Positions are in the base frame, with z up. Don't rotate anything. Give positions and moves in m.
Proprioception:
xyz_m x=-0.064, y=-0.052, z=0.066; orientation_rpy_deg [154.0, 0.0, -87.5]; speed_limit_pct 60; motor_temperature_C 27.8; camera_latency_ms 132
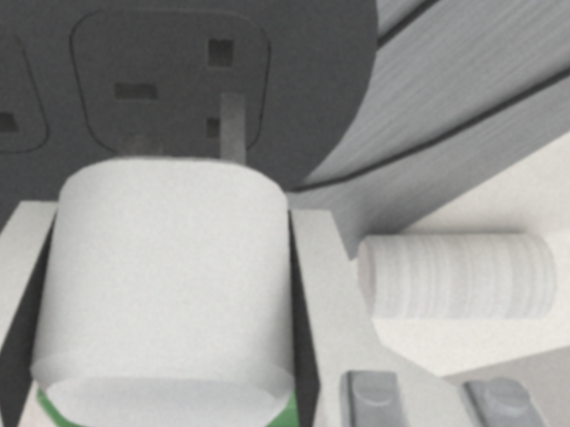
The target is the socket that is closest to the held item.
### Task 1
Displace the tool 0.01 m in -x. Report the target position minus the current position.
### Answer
x=-0.010, y=0.000, z=0.000
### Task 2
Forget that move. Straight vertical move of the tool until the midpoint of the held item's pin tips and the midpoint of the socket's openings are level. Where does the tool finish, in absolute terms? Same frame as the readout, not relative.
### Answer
x=-0.064, y=-0.052, z=0.053
